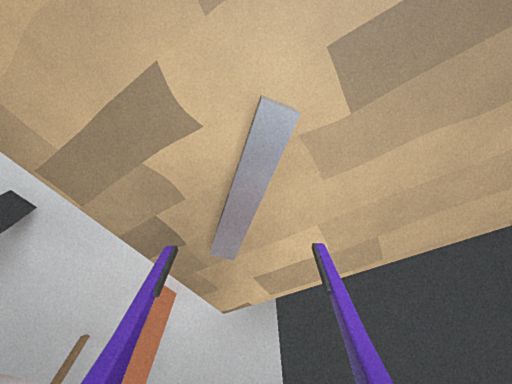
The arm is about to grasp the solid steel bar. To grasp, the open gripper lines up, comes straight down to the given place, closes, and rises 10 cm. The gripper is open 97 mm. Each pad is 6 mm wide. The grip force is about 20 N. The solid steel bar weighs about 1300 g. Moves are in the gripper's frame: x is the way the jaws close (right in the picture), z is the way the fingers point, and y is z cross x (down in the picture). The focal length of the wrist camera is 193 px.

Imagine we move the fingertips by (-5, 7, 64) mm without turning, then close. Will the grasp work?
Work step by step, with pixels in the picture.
Open fingertips: (195, 203) and (290, 201)
Their height above the table: 30 mm
Way in: clear.
Between the pads: nothing. They close 3 mm short of it.
Answer: No

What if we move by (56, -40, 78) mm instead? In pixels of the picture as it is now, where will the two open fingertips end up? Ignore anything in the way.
(253, 153) and (356, 151)

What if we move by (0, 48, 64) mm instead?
(206, 231) and (291, 230)

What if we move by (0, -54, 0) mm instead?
(155, 182) and (324, 179)

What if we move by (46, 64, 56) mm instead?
(247, 246) and (332, 244)
